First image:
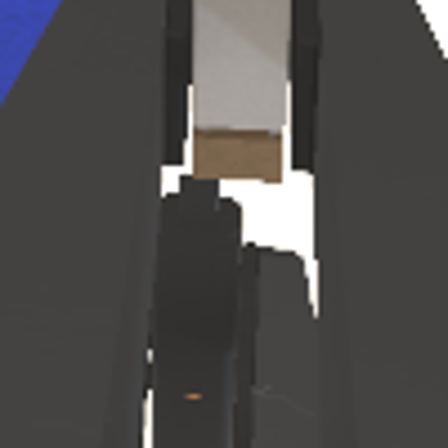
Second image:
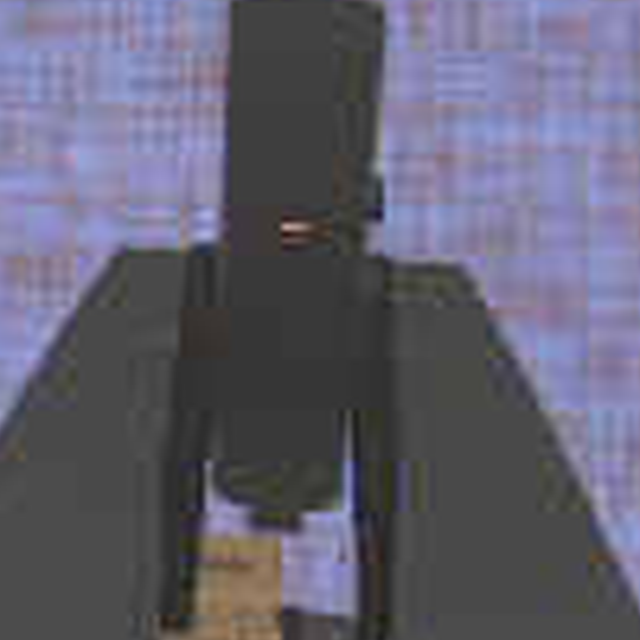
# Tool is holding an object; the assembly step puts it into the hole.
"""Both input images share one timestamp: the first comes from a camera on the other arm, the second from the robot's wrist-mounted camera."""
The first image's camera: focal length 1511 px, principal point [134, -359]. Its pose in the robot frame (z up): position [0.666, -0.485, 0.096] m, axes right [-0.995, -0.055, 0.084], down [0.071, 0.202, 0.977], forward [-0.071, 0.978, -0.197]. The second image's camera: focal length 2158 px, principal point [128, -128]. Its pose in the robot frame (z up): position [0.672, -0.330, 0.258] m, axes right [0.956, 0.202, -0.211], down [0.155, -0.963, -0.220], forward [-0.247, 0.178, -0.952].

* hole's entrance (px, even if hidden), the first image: [238, 160]
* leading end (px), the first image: [199, 178]
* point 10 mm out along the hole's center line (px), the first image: [235, 234]
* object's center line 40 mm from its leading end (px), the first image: [192, 442]
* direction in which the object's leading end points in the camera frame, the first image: [0.00, -0.86, -0.51]
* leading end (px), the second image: [274, 528]
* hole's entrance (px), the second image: [219, 562]
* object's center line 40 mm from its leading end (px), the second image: [305, 50]
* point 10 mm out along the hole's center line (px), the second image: [221, 460]
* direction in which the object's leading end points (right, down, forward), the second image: [0.00, 0.81, 0.59]
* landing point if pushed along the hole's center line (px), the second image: [272, 560]
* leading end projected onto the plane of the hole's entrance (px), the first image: [199, 153]
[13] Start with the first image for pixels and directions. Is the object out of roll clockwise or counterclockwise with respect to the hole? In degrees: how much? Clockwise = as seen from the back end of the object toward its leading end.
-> Can't tell exactly from this view: probably between 26° clockwise and 6° counterclockwise. I'd look again from closer, or from another side.
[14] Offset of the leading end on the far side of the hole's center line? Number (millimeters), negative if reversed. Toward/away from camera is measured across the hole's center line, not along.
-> 0.6
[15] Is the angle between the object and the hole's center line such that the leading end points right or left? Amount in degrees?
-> right, 1°
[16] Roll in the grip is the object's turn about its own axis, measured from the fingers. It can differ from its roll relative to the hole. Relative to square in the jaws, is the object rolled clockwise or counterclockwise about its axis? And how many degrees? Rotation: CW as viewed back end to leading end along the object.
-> Hard to tell from this view: probably between 11° clockwise and 21° counterclockwise. A closer look or another angle would help.
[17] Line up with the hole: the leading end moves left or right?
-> right
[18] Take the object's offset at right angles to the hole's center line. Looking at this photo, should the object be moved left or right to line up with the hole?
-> It should be moved right.
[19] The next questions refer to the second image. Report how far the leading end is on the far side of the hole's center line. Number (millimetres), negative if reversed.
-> 0.3
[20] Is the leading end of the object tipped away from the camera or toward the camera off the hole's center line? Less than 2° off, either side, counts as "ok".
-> ok
